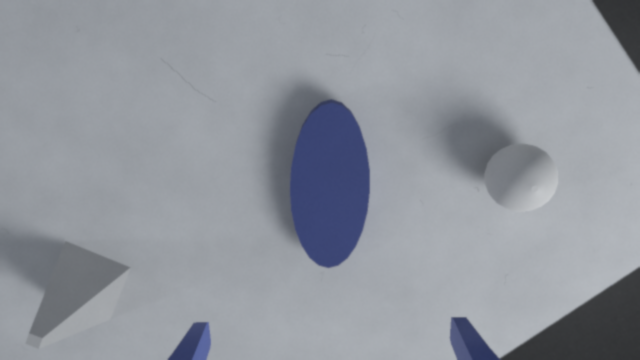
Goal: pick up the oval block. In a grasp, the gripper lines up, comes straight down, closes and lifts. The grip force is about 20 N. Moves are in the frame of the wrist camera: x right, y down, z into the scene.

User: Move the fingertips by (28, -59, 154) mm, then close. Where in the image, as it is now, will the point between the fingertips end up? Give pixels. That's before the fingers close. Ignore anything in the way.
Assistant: (368, 163)

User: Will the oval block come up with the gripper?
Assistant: No.
